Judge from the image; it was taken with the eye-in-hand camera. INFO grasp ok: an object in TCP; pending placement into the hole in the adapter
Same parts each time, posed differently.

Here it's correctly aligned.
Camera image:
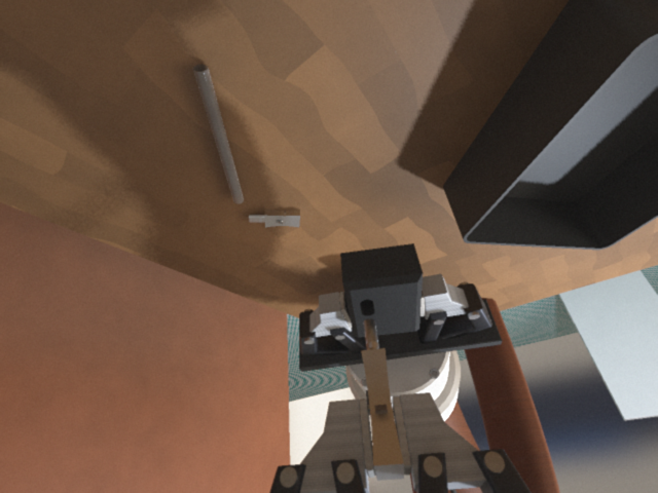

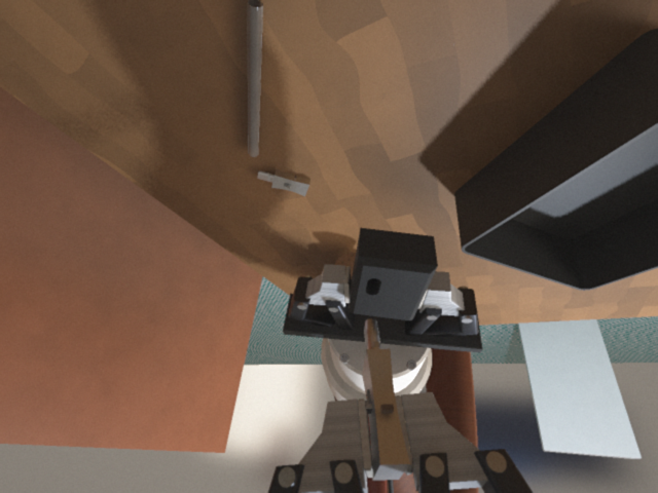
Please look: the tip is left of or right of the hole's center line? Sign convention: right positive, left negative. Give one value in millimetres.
-0.7
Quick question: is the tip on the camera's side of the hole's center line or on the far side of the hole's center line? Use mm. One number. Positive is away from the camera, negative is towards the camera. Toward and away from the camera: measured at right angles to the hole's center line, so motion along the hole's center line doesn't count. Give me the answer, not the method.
4.2
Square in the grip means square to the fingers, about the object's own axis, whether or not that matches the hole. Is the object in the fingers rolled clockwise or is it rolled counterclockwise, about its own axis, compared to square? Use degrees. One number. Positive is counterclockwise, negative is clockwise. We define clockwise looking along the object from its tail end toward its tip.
-9.9
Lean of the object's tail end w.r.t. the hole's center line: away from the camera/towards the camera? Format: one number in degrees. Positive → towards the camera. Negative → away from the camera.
2.1
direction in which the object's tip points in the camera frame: [-0.03, -0.70, 0.71]
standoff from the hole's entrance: 14.5 mm

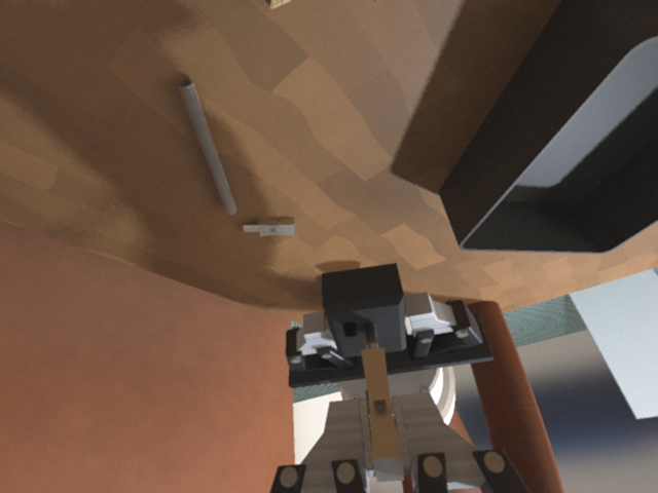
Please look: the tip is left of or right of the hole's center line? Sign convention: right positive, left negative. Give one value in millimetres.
7.4
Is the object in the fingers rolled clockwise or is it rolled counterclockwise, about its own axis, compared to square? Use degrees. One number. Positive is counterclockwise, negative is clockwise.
0.0
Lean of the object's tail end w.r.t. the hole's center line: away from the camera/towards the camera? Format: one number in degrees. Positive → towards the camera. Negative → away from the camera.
5.8
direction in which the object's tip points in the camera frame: [-0.02, -0.63, 0.78]
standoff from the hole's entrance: 0.6 mm

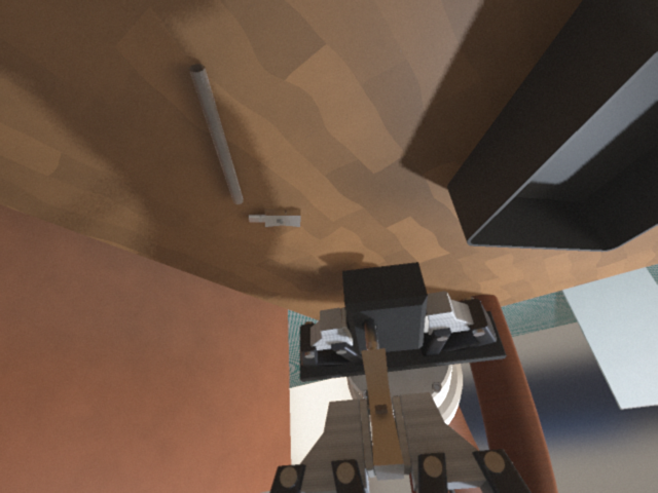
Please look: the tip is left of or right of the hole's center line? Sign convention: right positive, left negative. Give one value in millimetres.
0.1
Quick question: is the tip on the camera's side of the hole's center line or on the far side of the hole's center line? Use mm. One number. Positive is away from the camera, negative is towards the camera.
-2.3
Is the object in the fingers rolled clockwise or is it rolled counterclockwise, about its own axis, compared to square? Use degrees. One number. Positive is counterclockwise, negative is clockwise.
0.0
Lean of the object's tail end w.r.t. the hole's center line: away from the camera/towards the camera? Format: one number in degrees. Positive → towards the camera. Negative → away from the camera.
2.0
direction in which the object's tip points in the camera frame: [-0.03, -0.70, 0.71]
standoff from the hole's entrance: 0.3 mm

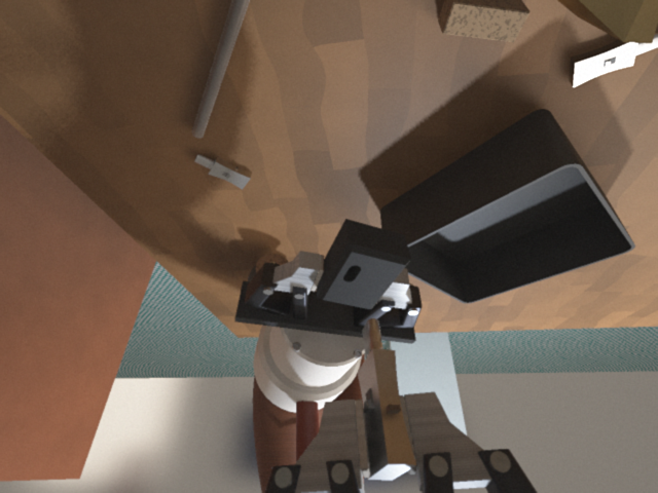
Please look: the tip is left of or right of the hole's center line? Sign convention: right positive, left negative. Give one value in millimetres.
4.7
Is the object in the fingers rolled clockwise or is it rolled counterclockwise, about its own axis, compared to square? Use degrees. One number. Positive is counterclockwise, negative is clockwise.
-21.6
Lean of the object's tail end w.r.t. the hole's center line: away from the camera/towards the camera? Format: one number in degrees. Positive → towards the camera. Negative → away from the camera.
-0.3
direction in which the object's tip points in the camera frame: [-0.03, -0.71, 0.71]
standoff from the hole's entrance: 25.5 mm

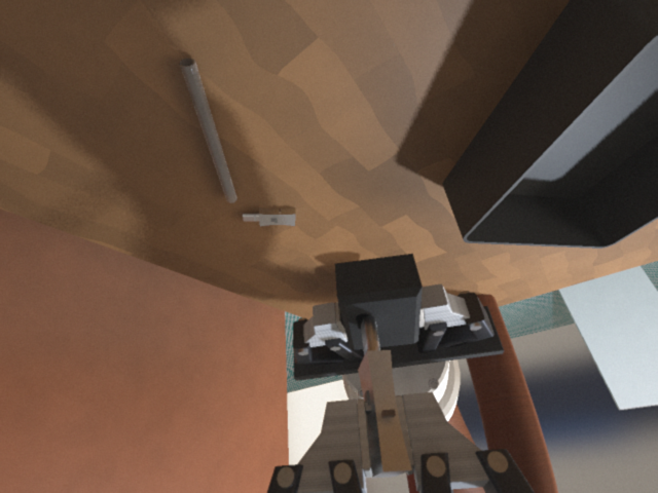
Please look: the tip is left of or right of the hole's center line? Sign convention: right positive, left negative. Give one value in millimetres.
1.5
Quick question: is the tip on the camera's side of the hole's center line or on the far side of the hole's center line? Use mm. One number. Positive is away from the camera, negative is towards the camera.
-0.5
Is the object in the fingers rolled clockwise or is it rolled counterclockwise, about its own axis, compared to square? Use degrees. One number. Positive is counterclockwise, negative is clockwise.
-13.9
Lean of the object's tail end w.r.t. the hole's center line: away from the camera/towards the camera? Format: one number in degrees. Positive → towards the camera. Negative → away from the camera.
-5.3
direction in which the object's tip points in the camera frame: [-0.06, -0.78, 0.62]
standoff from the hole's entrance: 0.6 mm

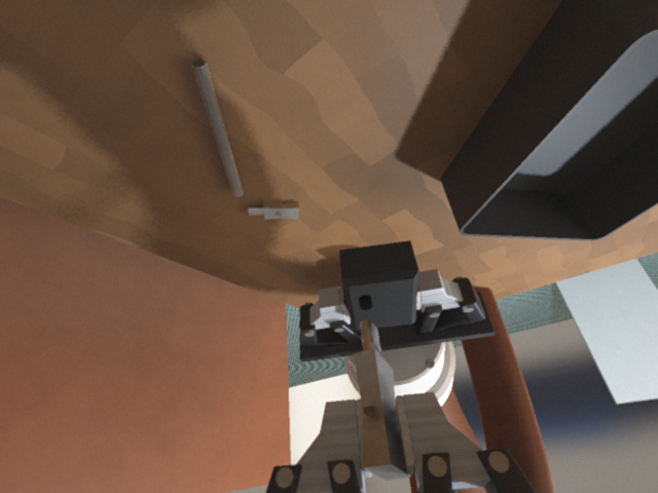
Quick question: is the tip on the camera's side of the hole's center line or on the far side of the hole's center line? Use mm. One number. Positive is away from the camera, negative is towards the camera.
-3.1
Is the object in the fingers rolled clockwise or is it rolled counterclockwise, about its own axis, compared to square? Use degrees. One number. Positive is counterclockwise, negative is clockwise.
17.7
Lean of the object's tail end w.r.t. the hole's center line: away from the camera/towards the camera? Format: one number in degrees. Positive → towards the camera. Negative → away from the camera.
2.1
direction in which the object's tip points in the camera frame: [-0.03, -0.70, 0.71]
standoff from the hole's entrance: 12.1 mm

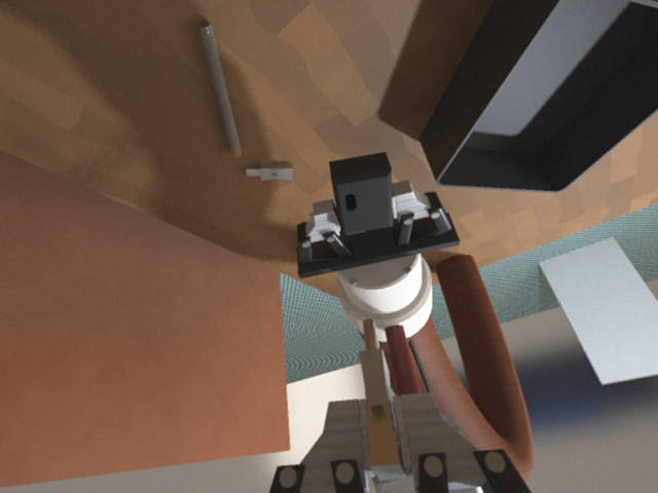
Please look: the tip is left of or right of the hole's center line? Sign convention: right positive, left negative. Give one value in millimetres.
-1.3
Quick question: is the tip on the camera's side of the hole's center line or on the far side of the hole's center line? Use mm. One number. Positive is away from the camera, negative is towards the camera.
3.0
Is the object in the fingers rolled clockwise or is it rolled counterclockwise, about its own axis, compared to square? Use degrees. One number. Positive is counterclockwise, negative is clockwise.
5.4
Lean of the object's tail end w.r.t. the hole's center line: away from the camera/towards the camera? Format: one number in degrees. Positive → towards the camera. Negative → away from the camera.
2.6
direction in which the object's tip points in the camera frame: [-0.03, -0.70, 0.71]
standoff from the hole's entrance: 66.8 mm
